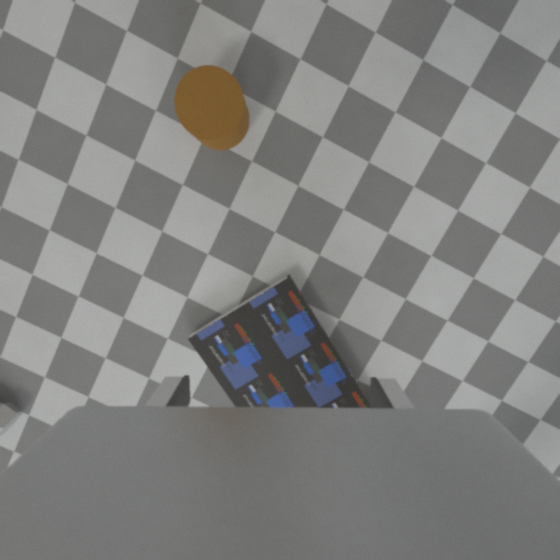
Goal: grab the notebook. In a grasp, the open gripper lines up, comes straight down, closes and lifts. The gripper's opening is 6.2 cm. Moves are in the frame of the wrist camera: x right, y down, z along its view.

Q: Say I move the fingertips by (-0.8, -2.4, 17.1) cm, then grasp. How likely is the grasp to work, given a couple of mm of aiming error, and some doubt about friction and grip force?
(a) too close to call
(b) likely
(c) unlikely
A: c

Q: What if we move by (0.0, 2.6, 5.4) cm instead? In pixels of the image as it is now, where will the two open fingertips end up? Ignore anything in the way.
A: (217, 409) and (342, 410)

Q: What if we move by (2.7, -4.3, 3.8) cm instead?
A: (271, 267) and (409, 268)

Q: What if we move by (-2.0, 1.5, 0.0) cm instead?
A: (133, 430) and (312, 431)

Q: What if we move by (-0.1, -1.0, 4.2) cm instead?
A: (211, 338) and (345, 339)

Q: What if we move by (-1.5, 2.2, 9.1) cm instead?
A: (202, 379) and (306, 380)

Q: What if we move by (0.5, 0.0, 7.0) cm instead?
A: (232, 349) and (347, 350)

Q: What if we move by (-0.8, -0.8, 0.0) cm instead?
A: (167, 364) and (346, 366)

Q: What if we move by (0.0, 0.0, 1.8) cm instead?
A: (201, 374) and (358, 375)
